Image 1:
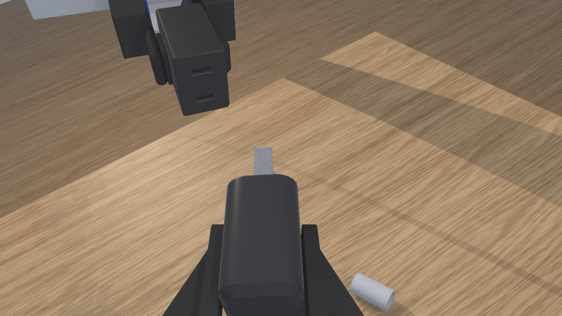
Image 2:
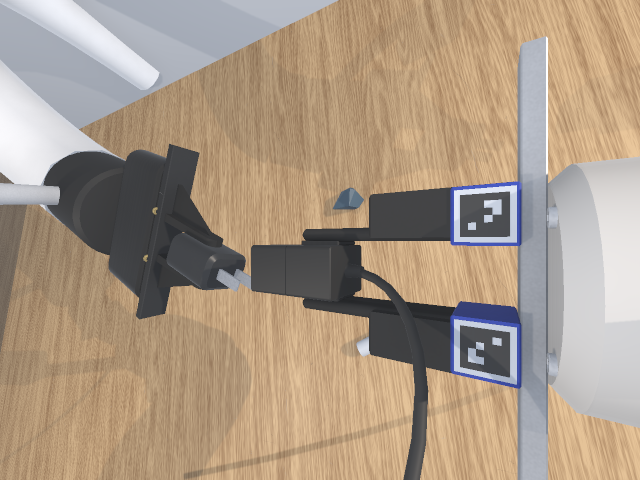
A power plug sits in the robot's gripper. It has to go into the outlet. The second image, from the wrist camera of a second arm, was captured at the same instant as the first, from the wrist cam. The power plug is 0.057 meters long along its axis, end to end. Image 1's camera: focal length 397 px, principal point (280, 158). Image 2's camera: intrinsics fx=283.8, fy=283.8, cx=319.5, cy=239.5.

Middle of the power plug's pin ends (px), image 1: (265, 160)
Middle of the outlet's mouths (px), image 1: (203, 85)
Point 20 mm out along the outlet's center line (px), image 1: (217, 118)
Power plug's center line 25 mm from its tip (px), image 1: (264, 216)
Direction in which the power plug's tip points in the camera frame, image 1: [-0.02, -0.74, 0.68]
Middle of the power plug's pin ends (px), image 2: (246, 285)
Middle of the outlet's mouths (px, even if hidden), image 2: (272, 265)
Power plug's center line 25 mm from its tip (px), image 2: (219, 268)
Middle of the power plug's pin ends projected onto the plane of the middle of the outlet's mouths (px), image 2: (292, 291)
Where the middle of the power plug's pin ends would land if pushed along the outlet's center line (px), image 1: (239, 107)
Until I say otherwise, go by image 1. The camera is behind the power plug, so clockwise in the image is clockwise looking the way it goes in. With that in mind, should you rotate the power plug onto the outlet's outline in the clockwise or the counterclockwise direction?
Rotate it in the clockwise direction.
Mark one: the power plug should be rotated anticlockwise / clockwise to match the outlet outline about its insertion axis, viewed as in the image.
clockwise
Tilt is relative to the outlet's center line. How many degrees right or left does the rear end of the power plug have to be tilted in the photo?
19° right.
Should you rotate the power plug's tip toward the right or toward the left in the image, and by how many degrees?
Toward the left, 19°
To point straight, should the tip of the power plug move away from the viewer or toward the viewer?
toward
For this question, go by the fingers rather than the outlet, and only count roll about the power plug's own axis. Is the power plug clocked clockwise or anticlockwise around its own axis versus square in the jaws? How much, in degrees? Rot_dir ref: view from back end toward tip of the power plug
Anticlockwise, 6 degrees
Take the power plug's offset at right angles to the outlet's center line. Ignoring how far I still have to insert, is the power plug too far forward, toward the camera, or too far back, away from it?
It's too far back.
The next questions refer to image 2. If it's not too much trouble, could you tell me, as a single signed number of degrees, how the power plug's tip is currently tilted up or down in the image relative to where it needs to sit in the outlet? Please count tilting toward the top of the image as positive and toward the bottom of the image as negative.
-20°
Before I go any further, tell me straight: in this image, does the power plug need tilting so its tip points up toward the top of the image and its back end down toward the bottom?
Yes
